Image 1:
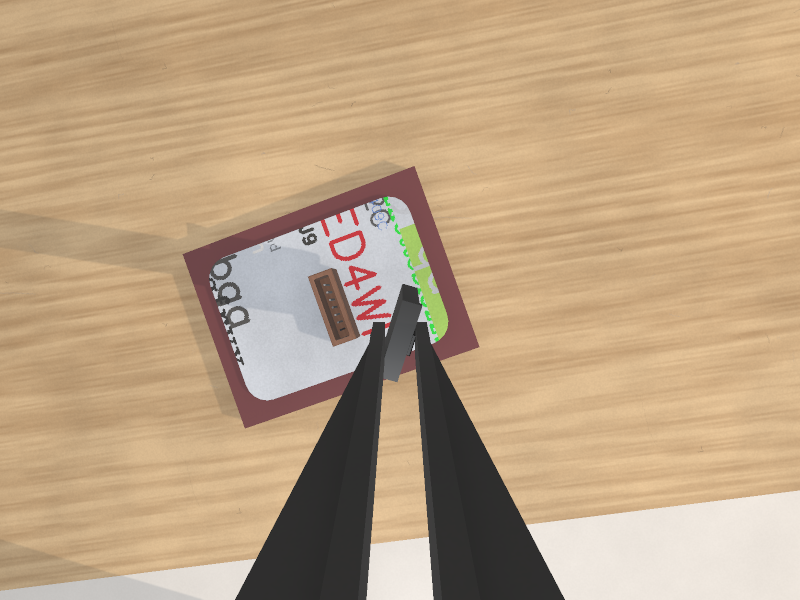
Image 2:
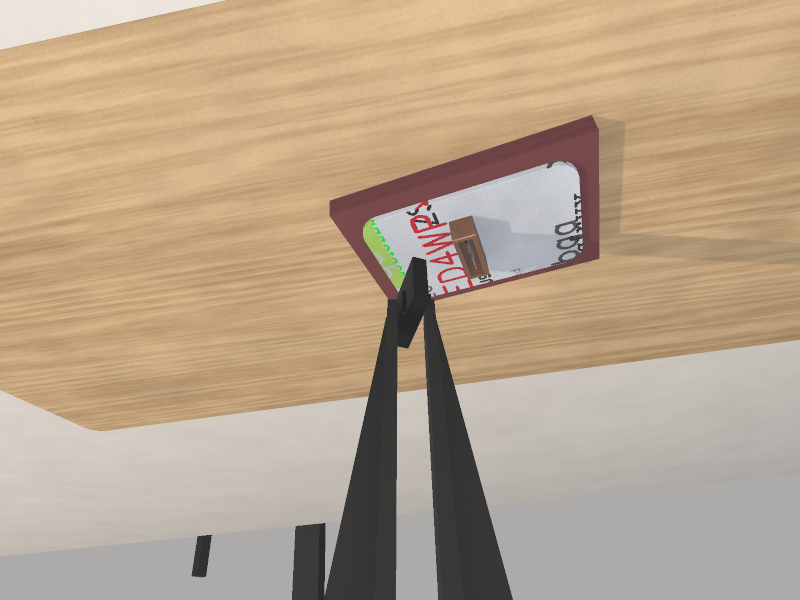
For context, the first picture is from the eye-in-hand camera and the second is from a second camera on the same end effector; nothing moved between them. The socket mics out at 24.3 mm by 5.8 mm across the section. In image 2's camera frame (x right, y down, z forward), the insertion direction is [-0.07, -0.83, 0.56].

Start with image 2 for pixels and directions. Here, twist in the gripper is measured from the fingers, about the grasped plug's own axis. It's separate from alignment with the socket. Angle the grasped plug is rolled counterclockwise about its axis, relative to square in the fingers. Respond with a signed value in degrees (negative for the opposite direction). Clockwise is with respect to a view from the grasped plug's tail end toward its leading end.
-16.7
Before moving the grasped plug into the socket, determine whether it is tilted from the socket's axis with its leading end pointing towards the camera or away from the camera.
Away
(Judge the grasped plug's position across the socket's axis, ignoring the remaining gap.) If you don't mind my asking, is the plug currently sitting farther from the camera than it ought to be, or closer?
closer
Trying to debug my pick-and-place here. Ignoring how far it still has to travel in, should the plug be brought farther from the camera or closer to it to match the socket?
Farther
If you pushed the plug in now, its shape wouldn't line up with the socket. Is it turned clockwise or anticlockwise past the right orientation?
It's turned clockwise past it.
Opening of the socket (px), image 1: x=331, y=307
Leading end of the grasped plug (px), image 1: x=399, y=317
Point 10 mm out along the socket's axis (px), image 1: x=325, y=308
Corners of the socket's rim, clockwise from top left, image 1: x=313, y=279, x=328, y=274, x=350, y=335, x=335, y=340
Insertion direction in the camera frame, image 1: [0.07, -0.02, 1.00]
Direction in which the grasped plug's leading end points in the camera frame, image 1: [0.00, -0.28, 0.96]
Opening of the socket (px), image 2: x=471, y=258
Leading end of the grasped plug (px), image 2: x=409, y=282
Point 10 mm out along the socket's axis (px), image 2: x=475, y=278
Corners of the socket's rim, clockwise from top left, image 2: x=457, y=242, x=472, y=238, x=484, y=273, x=471, y=276
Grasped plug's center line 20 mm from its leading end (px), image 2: x=410, y=317
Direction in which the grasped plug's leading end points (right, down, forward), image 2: [0.00, -0.65, 0.76]
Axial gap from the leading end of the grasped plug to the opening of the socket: 12 mm
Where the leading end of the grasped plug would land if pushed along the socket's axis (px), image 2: x=407, y=257
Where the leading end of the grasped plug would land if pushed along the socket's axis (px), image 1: x=402, y=316
